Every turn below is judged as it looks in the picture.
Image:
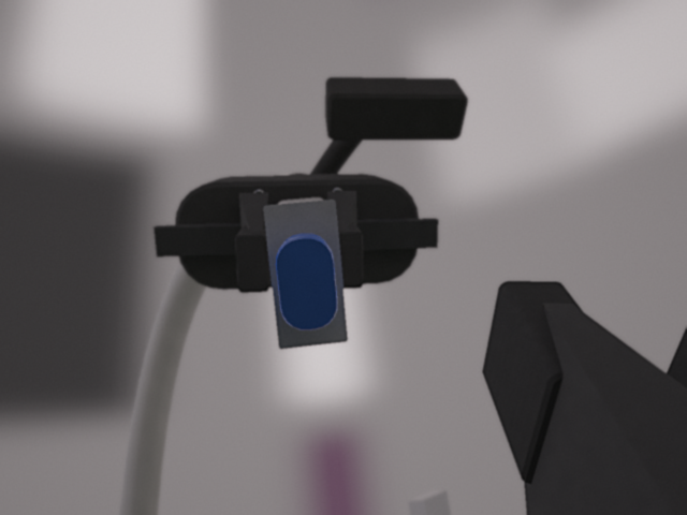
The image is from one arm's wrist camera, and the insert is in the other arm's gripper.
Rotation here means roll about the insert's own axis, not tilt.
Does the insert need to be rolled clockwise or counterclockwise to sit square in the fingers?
Clockwise
